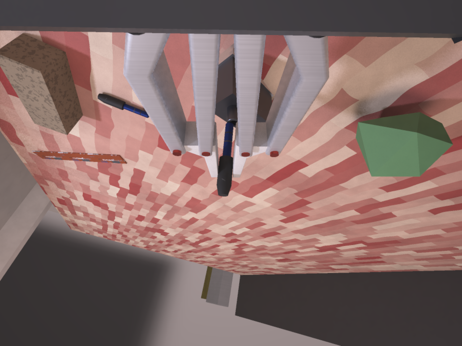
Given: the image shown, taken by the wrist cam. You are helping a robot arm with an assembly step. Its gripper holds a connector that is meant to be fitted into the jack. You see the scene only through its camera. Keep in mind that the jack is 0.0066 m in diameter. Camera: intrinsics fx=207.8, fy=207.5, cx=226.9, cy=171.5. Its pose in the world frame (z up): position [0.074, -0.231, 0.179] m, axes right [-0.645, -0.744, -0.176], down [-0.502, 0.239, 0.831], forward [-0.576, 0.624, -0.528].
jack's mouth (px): (233, 123)
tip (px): (229, 123)
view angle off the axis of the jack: 55°
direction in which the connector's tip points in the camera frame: [0.08, -0.93, 0.36]
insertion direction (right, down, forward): [0.01, -0.93, 0.37]
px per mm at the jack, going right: 1.3
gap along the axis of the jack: 0 mm
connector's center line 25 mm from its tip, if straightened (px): (229, 152)
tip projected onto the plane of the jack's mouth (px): (229, 123)
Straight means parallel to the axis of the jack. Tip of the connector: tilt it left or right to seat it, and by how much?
Left by 4°
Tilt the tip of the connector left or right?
Left
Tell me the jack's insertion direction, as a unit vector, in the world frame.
[0.25, 0.00, -0.97]
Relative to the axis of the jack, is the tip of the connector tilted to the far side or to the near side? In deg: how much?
0°
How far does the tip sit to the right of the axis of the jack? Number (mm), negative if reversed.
-3
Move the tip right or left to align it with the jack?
right
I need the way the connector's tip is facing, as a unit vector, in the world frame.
[0.21, -0.06, -0.98]
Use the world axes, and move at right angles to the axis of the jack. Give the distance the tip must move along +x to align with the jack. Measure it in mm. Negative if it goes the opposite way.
-1
